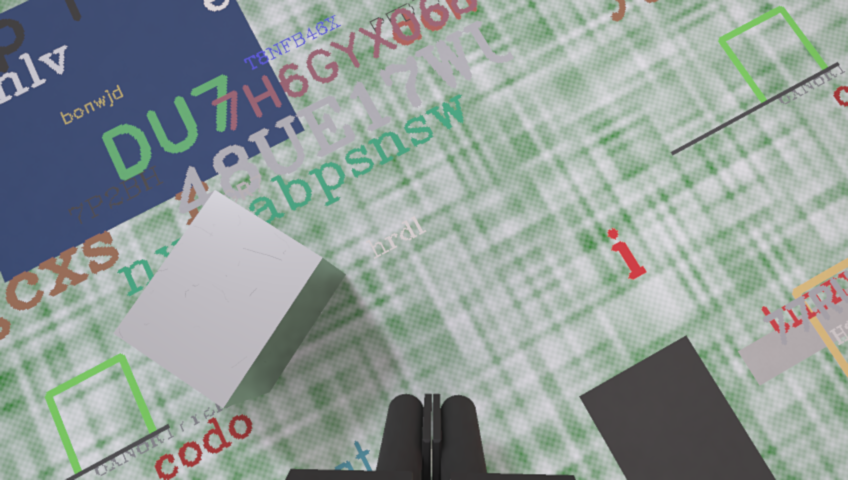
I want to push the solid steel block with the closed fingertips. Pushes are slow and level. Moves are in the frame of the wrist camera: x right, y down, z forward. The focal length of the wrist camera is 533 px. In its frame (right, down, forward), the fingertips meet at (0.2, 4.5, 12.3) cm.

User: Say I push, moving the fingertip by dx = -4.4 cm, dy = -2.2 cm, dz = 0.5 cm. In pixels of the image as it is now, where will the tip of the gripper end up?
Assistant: (245, 336)

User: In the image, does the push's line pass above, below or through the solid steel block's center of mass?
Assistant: Below it

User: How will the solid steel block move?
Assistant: It slides, and turns clockwise by about 30° (seen from above).
